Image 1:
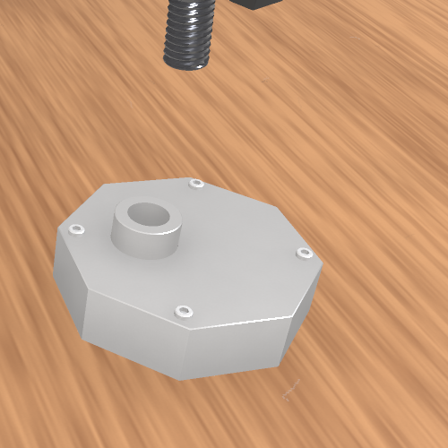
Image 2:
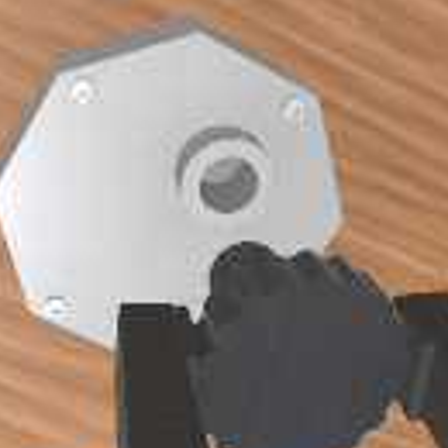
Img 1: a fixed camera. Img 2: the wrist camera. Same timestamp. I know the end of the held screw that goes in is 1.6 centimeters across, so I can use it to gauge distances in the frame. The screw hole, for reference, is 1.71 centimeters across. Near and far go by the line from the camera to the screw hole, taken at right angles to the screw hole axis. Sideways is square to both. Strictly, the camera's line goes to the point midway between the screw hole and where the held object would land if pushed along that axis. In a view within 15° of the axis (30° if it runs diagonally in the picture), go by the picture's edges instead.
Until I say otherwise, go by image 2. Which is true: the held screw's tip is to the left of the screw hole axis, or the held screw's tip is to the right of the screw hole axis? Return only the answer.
Left
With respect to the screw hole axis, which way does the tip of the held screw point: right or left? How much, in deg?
4° left
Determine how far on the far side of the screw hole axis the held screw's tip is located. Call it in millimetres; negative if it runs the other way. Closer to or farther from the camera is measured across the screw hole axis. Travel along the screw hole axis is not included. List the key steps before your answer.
Image 2: tip at [243, 274], screw hole at [229, 185]
Image 1: tip at [185, 61], screw hole at [148, 214]
Let g be the gap along the axis, d the offset away from image 2's camera, and s the offset to the right in image 2
s ≈ -6.0 mm
In image 2 it looks 18.0 mm out along the axis: 0.42 g + 0.91 d + 0.02 s = 18.0
In image 1 it looks 53.7 mm out along the axis: 0.84 g + 0.53 d + 0.08 s = 53.7
Solving: g = 73.3 mm, d = -13.9 mm
Final answer: -13.9
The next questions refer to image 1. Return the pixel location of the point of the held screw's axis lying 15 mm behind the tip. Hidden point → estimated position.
[189, 20]
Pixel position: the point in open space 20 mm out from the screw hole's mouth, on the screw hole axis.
[155, 171]
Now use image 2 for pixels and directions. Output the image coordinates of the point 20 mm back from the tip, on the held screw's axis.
[269, 317]
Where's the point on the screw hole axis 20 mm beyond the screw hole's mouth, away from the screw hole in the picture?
[243, 213]
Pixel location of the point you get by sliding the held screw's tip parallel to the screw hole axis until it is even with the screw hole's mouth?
[189, 154]
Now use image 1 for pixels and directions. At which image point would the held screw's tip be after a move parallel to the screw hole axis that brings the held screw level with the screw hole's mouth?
[155, 236]
